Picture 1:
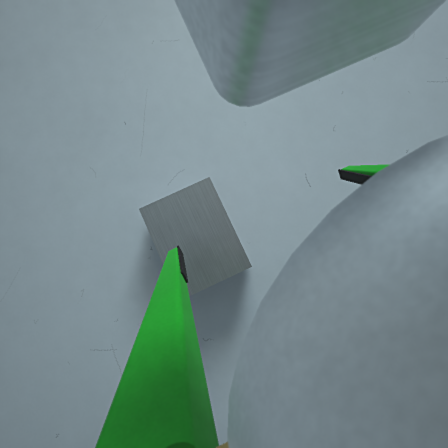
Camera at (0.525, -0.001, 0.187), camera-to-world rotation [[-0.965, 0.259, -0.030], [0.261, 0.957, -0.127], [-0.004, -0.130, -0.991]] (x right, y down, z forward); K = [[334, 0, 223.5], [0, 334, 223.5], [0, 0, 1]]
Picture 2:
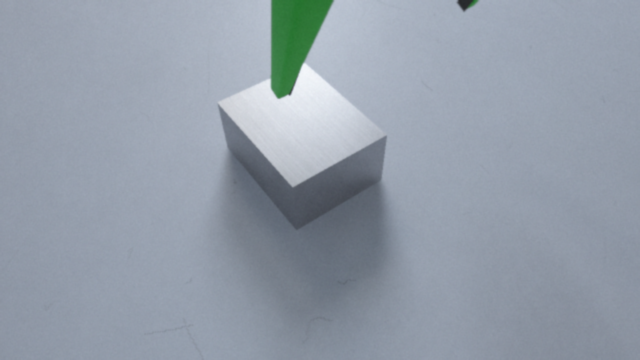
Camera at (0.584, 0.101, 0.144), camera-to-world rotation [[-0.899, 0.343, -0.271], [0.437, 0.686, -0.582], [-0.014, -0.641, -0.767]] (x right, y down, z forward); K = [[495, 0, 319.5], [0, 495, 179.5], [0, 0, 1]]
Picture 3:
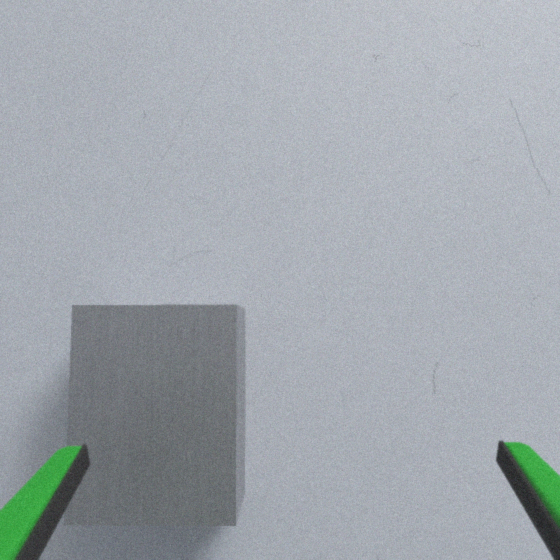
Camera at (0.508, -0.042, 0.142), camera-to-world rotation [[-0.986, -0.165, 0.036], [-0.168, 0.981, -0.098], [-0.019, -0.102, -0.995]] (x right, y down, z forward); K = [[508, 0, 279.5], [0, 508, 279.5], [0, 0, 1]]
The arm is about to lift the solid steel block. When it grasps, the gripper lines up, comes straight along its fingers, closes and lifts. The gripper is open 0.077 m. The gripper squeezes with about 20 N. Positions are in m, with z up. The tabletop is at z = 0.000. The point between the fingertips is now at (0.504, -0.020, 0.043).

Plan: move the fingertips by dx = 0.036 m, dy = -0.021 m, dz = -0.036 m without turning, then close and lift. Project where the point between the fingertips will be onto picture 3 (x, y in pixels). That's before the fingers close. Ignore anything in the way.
(168, 315)

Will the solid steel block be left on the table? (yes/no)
no

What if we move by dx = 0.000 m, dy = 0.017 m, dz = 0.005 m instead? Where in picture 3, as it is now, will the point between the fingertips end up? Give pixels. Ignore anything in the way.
(275, 559)

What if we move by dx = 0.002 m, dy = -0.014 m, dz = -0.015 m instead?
(290, 372)

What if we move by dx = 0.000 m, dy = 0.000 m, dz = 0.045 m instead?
(293, 558)

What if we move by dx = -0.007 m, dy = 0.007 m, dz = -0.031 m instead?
(312, 458)

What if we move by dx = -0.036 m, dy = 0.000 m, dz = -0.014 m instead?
(455, 465)
